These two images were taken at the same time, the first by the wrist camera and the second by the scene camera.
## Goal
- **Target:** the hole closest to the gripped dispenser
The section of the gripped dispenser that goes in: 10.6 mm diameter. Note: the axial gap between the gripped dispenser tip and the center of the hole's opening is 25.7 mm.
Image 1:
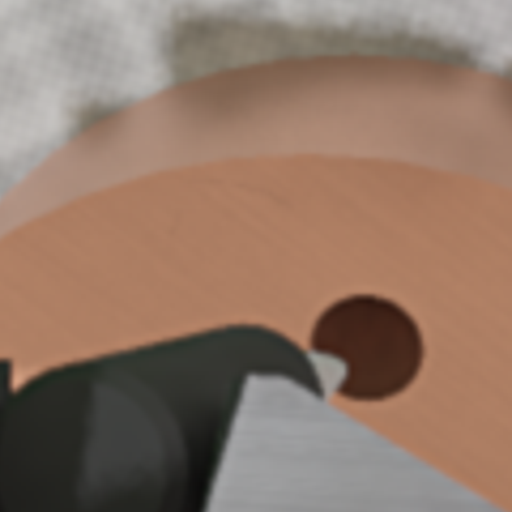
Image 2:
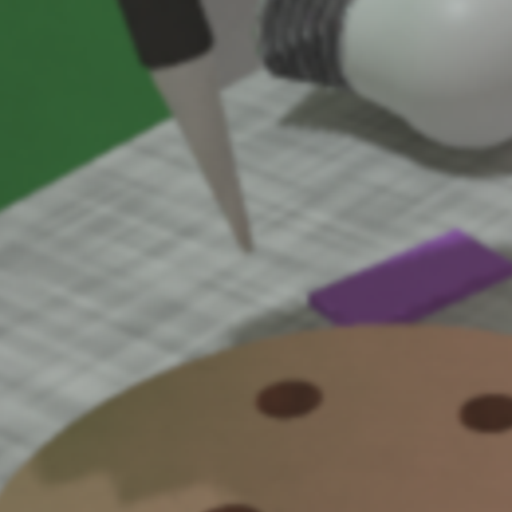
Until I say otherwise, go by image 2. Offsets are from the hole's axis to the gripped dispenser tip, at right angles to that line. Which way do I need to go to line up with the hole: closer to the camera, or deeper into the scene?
Closer to the camera.
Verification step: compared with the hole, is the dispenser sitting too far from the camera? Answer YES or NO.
YES
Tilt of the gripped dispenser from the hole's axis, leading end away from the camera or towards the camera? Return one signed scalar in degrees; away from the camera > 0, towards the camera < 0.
-15
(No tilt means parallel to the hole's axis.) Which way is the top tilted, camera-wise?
Away from the camera.
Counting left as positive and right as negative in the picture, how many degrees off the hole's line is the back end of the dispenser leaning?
10°
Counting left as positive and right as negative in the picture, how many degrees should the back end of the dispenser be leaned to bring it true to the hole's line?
-10°
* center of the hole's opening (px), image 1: (366, 348)
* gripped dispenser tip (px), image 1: (334, 370)
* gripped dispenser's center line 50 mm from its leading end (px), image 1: (190, 426)
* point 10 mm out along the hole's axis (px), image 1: (356, 384)
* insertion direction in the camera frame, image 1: [0.10, -0.31, 0.95]
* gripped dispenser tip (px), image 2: (248, 251)
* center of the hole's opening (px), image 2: (288, 399)
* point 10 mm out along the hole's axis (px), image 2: (281, 351)
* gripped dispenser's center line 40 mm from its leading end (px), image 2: (164, 16)
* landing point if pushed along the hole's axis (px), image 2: (270, 378)
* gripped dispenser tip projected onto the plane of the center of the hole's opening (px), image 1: (361, 278)
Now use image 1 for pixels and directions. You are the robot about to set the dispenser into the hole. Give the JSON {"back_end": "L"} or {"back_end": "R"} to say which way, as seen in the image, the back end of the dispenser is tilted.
{"back_end": "L"}
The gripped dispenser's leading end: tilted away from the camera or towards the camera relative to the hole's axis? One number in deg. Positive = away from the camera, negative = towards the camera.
15
